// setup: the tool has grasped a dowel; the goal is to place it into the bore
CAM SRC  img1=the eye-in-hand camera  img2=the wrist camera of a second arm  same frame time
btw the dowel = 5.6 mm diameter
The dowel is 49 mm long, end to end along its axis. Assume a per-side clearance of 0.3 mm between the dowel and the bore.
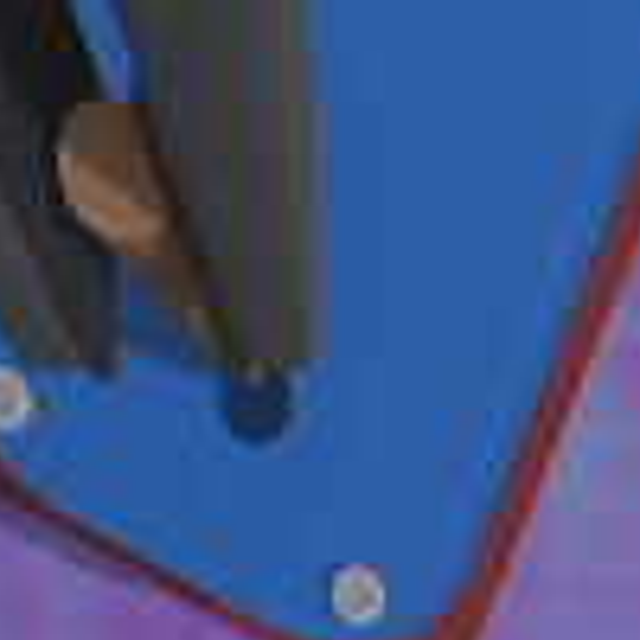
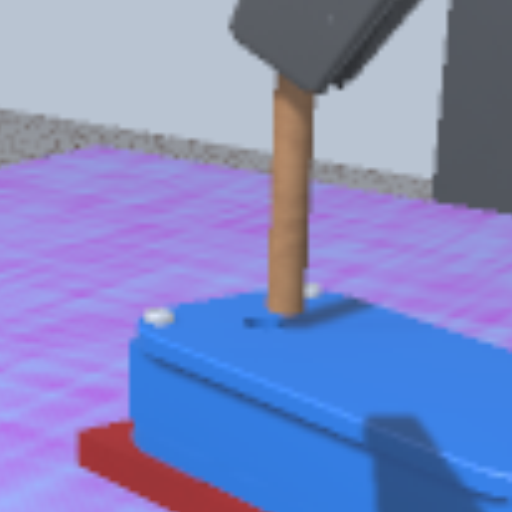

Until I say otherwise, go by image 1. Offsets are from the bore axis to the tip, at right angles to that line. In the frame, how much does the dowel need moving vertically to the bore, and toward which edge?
3 mm, toward the bottom edge

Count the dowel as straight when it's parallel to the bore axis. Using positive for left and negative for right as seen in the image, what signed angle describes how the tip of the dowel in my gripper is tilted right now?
5.5°

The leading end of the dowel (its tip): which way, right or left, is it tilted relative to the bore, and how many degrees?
Left, 5.5°
